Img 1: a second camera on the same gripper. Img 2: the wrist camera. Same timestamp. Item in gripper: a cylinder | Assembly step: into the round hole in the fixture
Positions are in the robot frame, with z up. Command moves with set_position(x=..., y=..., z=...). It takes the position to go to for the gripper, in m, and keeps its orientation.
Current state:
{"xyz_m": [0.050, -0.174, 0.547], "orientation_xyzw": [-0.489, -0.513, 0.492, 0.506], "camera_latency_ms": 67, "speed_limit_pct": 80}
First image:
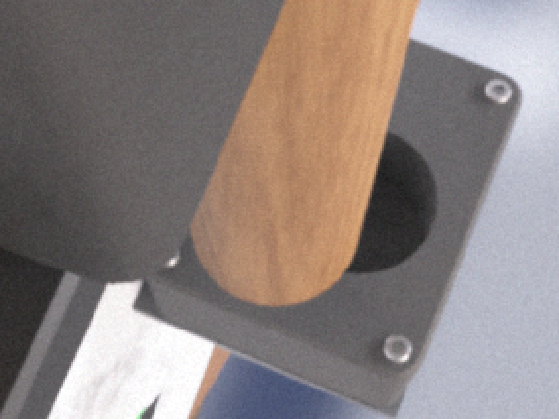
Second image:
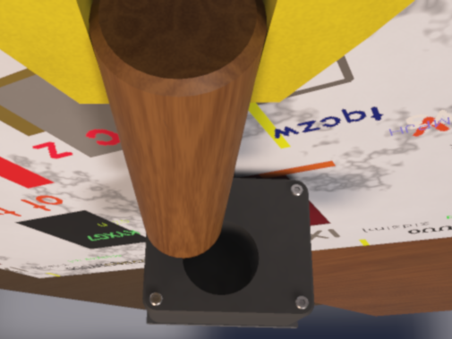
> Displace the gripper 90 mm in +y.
set_position(x=0.050, y=-0.084, z=0.547)
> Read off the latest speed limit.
80%
